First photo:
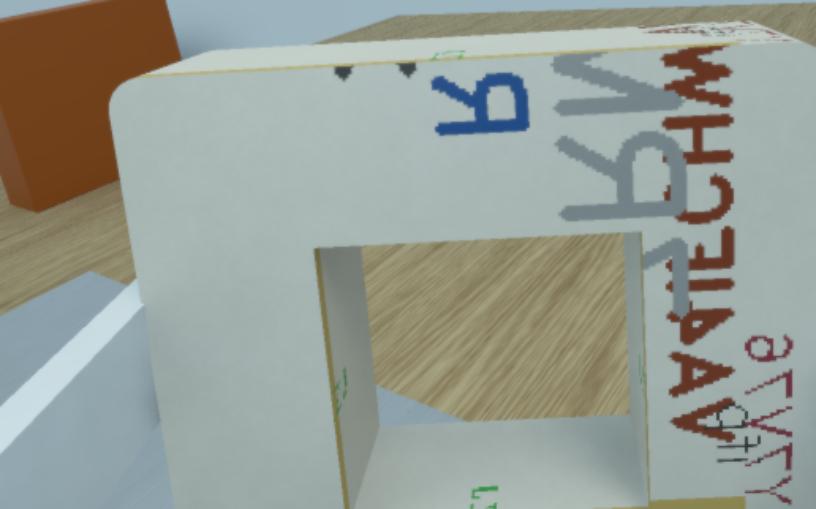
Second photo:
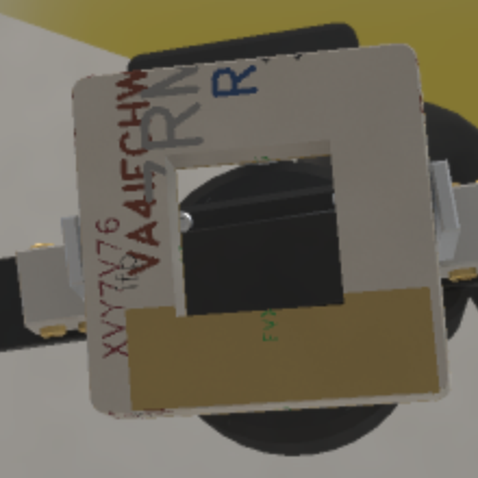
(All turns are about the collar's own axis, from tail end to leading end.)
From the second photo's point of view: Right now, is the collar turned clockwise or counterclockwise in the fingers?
clockwise

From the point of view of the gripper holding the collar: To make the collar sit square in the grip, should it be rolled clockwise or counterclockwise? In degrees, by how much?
4° clockwise

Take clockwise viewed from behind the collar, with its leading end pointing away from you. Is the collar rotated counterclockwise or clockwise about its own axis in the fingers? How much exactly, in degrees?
4° counterclockwise

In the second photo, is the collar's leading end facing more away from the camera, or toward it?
toward
